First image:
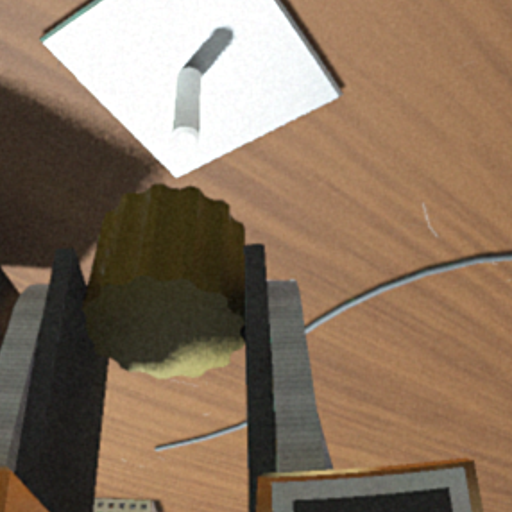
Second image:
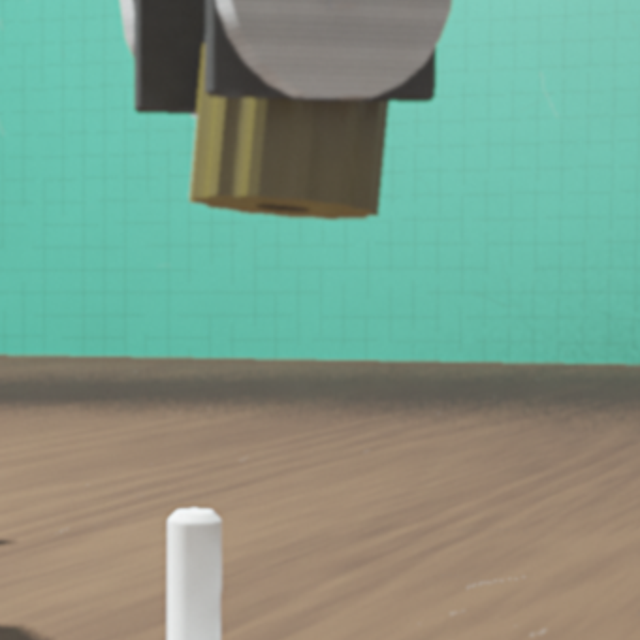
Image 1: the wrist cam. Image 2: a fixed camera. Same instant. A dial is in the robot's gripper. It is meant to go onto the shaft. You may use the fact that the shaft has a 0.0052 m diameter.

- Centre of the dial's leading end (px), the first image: (173, 240)
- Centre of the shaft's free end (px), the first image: (185, 141)
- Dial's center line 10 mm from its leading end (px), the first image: (166, 298)
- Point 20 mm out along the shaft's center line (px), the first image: (181, 228)
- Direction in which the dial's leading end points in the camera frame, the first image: [0.05, -0.63, 0.77]
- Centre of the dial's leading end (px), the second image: (282, 208)
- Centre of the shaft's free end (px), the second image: (195, 511)
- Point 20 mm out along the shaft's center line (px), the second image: (195, 310)
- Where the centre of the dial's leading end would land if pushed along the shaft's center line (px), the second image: (280, 508)
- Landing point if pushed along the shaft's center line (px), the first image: (182, 99)
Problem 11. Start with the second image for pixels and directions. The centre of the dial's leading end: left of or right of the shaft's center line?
Right
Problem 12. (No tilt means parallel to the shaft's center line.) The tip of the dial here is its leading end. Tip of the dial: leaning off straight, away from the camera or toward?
Toward
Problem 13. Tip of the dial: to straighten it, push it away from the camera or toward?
Away
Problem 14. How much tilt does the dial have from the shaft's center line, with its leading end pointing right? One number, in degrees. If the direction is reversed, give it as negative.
-4.9
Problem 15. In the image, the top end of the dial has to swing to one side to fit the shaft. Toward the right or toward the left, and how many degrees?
Toward the left, 4.9°
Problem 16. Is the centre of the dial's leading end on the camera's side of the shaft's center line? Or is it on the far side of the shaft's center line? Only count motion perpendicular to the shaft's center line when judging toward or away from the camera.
Far side
